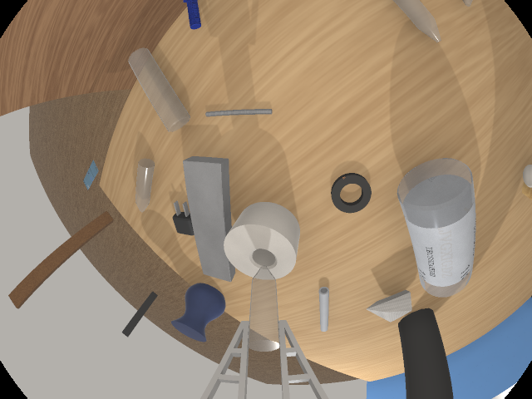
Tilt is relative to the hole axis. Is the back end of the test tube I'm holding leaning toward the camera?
Yes.

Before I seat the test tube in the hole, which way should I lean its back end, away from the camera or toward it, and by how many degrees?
Away from the camera, by 7 degrees.

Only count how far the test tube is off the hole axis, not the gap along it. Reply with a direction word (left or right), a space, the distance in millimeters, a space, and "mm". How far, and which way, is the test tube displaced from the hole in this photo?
right 2.9 mm

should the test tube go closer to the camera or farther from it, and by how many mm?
closer to the camera, 4.9 mm

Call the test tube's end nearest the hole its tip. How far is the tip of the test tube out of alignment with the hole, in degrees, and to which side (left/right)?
12 degrees, left

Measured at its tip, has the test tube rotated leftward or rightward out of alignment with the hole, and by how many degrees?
Leftward, 12°
